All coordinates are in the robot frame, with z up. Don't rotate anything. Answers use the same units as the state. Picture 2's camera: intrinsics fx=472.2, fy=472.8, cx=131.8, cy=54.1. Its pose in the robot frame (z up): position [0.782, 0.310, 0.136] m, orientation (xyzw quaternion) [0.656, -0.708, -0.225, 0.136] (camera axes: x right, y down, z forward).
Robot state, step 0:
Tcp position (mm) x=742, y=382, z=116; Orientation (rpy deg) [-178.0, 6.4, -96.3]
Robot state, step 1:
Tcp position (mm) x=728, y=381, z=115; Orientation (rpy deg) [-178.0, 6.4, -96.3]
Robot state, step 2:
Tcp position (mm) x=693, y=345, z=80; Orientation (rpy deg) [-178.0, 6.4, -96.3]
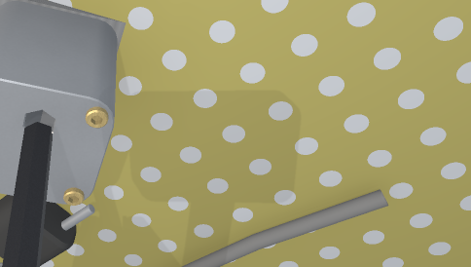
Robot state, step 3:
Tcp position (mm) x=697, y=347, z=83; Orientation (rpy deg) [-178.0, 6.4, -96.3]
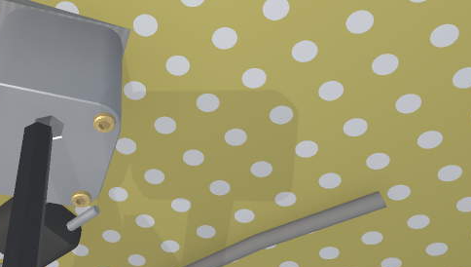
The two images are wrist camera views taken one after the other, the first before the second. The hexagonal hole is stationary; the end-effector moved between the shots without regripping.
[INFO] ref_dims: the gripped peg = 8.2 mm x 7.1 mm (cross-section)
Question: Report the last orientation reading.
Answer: [-178.0, 6.4, -96.3]
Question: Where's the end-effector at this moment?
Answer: x=697, y=347, z=83
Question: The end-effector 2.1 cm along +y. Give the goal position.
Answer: x=697, y=368, z=83
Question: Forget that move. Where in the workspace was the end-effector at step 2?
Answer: x=693, y=345, z=80
